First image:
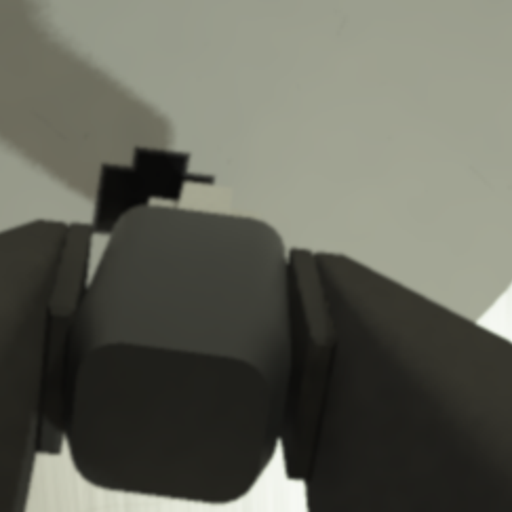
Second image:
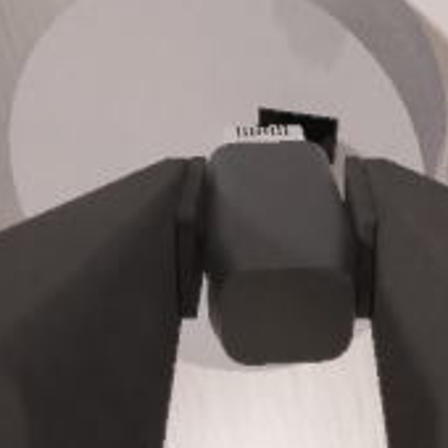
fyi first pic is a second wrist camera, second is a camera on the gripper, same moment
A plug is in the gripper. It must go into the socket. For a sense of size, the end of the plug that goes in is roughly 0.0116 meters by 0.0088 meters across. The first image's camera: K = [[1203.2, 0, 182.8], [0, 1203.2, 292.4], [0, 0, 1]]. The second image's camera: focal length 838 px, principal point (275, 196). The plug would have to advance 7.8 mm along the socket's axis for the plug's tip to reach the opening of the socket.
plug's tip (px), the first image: (202, 234)
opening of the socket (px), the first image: (153, 204)
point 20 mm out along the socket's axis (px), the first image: (203, 263)
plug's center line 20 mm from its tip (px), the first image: (191, 297)
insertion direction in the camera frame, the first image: [-0.26, -0.35, 0.90]
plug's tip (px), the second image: (261, 147)
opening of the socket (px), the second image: (296, 136)
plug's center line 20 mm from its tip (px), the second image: (270, 203)
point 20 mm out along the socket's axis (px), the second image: (262, 187)
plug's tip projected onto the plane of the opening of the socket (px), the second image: (275, 129)
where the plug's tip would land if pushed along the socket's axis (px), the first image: (183, 213)
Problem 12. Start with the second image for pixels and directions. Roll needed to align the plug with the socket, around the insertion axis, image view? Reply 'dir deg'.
cw 4
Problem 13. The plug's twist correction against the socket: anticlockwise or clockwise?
The twist correction is clockwise.
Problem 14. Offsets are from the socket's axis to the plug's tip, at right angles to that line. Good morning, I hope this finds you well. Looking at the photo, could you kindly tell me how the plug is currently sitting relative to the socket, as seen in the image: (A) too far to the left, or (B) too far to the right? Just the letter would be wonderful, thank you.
A
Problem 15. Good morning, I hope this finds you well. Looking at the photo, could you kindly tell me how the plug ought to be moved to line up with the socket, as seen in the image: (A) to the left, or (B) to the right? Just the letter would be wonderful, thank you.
B
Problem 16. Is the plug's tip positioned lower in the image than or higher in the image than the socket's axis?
higher
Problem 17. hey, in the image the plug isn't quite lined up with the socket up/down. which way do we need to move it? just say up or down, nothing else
down
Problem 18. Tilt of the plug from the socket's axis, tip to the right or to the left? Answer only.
left
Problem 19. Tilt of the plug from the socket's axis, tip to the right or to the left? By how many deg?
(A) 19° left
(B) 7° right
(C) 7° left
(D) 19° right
A
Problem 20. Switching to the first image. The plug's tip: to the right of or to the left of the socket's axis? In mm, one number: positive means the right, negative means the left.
3
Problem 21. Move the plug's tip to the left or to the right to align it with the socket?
left
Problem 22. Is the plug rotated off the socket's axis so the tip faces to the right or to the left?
right
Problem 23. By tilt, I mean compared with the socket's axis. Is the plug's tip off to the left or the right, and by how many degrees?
The right, 19°
